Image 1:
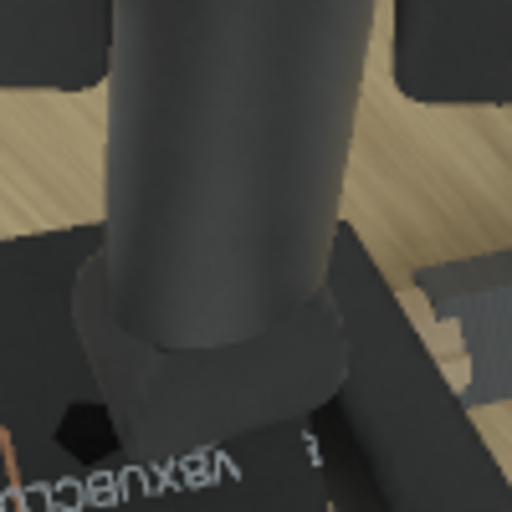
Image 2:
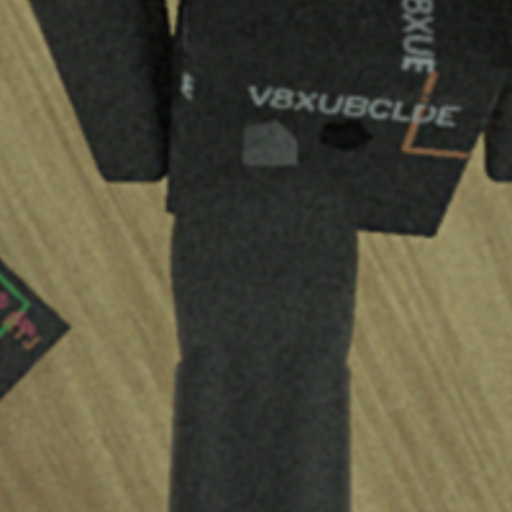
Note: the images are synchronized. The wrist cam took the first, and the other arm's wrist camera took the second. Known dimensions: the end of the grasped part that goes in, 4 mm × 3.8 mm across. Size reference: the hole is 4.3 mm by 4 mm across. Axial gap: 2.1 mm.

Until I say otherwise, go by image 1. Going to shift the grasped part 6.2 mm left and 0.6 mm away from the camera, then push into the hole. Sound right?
Not yet. Swing the grasped part's rear end 2.0° left and 4.2° away from the camera, pivoting on its tip. Twist it 8.4° clockwise, as seen from its rear end. Then make that move, and push it straight in.

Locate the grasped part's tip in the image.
(200, 421)

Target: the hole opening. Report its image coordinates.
(90, 431)

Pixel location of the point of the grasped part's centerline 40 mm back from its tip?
(236, 82)

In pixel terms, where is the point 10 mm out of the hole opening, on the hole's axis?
(85, 350)

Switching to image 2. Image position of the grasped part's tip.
(268, 138)

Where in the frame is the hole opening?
(345, 135)

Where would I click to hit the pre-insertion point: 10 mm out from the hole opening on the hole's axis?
(346, 251)

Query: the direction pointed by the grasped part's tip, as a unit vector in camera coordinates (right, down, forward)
[0.00, -0.90, 0.43]

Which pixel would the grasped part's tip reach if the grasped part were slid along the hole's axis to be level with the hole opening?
(268, 114)

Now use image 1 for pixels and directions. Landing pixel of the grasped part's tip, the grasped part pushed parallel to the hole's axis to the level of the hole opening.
(200, 437)
